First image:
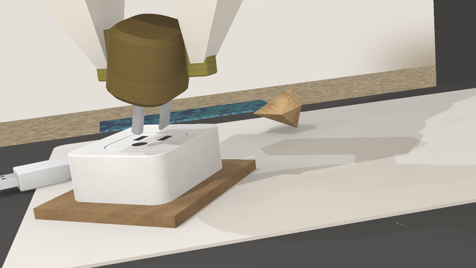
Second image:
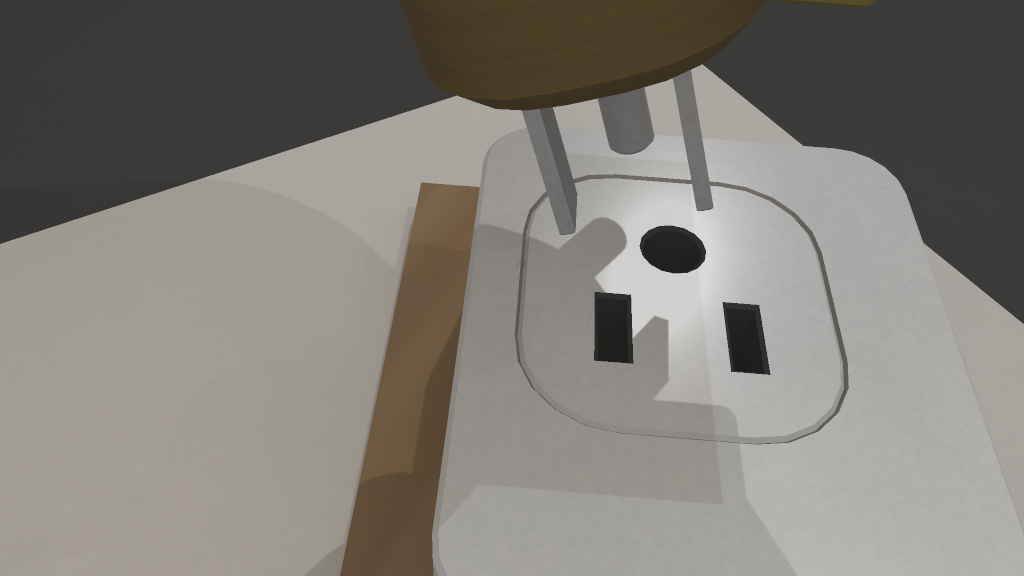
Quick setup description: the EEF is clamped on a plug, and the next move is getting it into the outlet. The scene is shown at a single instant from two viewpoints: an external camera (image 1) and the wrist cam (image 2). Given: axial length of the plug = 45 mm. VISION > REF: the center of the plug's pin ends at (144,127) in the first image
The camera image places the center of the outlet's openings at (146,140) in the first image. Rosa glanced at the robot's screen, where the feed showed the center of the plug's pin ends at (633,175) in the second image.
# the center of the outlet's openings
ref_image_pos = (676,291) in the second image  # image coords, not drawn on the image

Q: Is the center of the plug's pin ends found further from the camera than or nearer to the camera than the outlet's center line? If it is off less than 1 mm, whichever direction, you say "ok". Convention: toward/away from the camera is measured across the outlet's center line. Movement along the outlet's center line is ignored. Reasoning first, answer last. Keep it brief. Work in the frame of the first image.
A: The first image: leading end at (144,127), outlet at (146,140)
The second image: leading end at (633,175), outlet at (676,291)
Let g be the gap along the axis, d the offset away from the first image's camera, and s the offset to the right in the first image
s ≈ -0.1 mm
In the first image it looks 5.8 mm out along the axis: 0.98 g + 0.2 d = 5.8
In the second image it looks -7.1 mm across the axis (right is positive): 0.75 d - 0.66 s = -7.1
Solving: g = 7.9 mm, d = -9.6 mm
So: Nearer
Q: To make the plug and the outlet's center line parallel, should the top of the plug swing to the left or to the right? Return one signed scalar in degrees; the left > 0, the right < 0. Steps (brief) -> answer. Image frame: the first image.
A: Leading end at (144,127)
30 mm back along its center line: (150,61)
If it were straight, that would be at (135,56)
The difference has a component of 14.1 px to the right
At about 2.47 px/mm, that's 14.1 / 2.47 = 5.7 mm
Its top leans asin(5.7 / 30) = 11° that way, so its leading end points to the left
So: 11
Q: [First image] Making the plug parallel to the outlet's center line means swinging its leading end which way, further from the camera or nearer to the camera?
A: Nearer
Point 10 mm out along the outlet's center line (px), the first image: (143,118)
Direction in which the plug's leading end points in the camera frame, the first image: [-0.14, 0.88, 0.46]
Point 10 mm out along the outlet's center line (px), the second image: (696,220)
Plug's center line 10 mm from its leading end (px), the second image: (613,86)
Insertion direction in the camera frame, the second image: [-0.04, 0.66, 0.75]
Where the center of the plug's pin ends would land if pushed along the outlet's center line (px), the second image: (622,230)
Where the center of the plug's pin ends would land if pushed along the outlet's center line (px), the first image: (147,145)
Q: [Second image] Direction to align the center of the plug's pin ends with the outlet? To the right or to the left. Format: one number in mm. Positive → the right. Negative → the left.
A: 6.7
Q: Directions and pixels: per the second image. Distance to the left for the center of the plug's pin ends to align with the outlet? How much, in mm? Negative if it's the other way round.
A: -6.7
